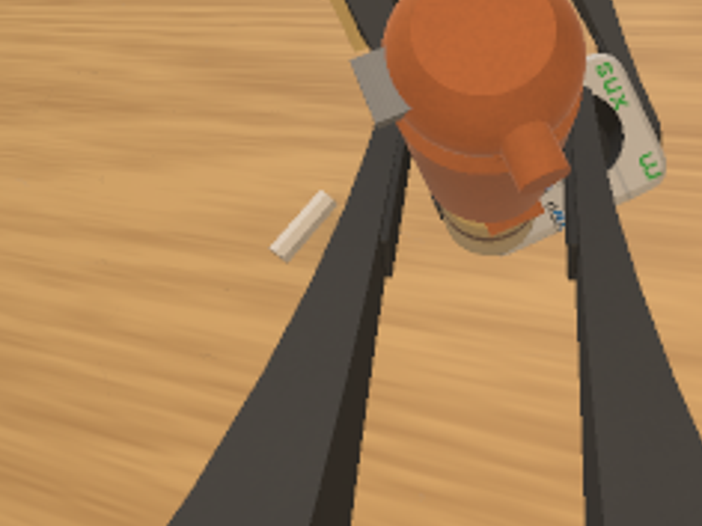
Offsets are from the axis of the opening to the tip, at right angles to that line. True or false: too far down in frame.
True
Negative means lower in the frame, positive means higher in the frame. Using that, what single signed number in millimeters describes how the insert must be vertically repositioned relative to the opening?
+16 mm
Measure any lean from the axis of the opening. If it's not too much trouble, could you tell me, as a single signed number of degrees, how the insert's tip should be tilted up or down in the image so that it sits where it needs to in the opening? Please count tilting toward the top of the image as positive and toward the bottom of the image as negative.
+10°
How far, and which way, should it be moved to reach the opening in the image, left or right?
19 mm right
